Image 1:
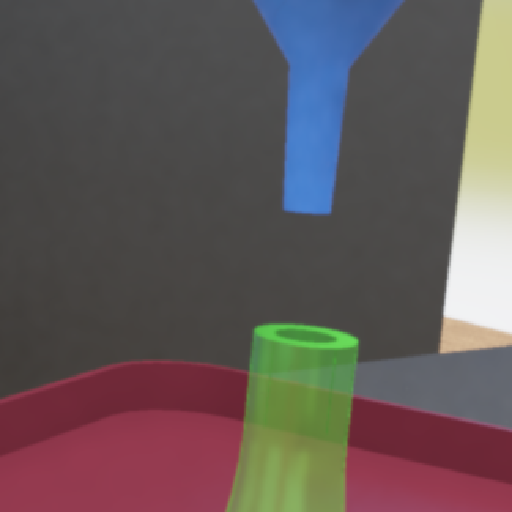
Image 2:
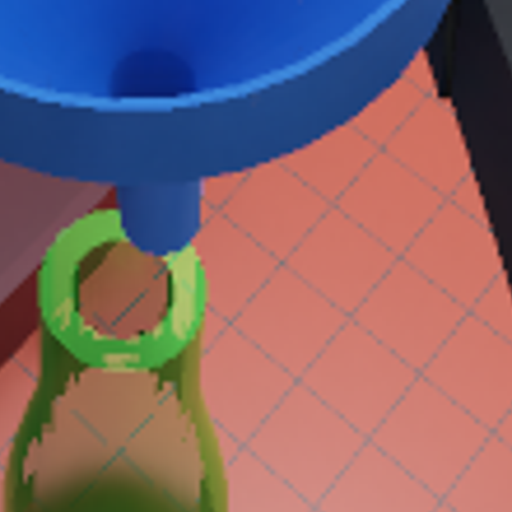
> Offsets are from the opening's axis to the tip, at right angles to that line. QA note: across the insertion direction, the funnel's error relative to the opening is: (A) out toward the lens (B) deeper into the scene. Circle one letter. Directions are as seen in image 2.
A
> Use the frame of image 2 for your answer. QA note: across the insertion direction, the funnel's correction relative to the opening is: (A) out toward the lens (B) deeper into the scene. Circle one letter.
B
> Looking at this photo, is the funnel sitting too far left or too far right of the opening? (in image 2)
It's sitting too far right.
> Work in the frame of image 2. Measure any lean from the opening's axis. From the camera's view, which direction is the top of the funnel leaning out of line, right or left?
Left
